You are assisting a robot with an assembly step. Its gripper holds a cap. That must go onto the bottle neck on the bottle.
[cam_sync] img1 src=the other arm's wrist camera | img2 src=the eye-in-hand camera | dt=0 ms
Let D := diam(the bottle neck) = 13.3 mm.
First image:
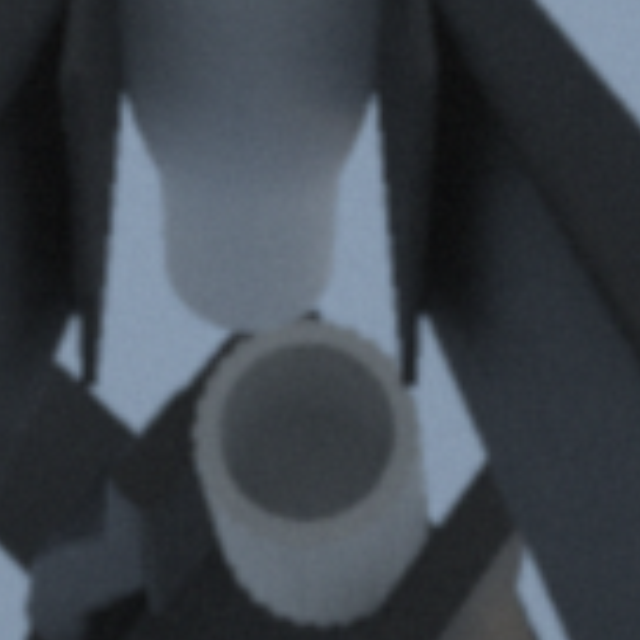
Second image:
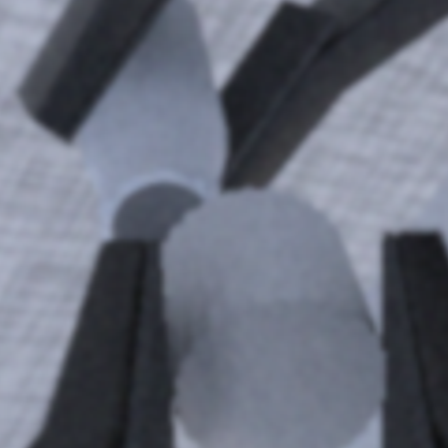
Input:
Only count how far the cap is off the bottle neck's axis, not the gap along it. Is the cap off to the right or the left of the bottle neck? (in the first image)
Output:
It's off to the right.
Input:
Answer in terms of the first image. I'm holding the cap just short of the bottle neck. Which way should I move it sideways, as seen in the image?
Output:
Left.
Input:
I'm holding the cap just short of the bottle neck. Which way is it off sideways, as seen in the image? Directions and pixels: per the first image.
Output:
Right.
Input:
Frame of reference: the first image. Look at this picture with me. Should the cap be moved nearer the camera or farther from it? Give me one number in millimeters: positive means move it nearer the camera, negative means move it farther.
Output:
-6.5 mm
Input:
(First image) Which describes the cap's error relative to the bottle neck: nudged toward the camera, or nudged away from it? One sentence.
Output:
It's nudged toward the camera.
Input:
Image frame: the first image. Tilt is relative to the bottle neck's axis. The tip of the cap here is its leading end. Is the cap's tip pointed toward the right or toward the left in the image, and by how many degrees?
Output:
Toward the left, 6.0°
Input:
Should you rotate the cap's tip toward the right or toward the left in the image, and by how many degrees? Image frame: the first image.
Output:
Toward the right, 6.0°
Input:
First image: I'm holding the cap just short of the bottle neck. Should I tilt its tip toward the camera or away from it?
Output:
Away from the camera.
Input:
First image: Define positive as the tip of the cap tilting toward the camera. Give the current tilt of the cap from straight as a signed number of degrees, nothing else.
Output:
3.6
